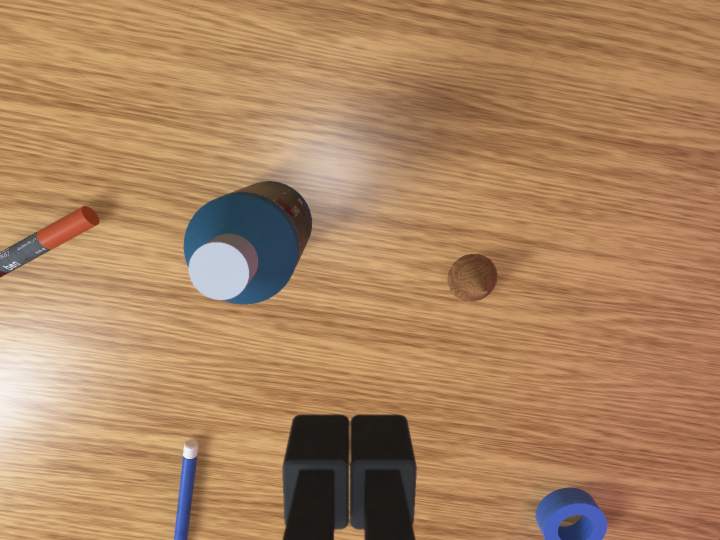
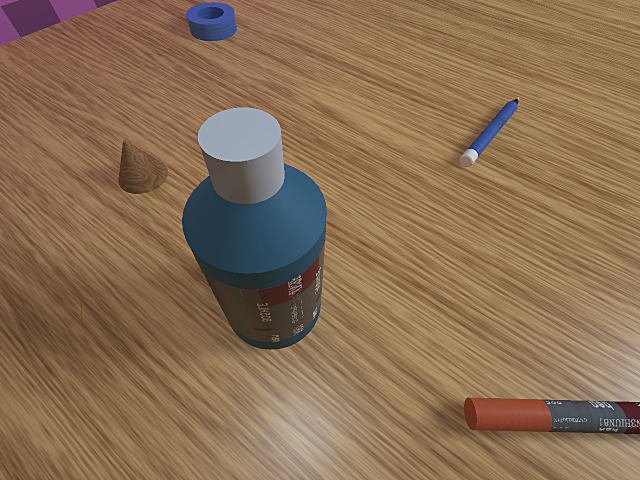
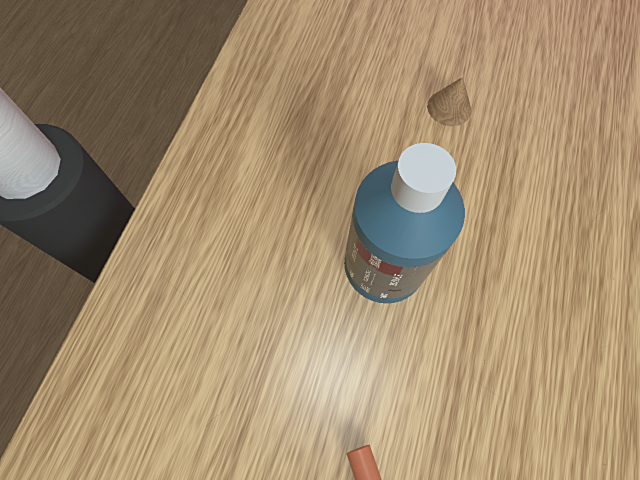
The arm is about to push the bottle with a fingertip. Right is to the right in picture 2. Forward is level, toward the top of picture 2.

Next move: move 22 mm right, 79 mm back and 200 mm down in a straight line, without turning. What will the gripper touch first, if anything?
Nothing
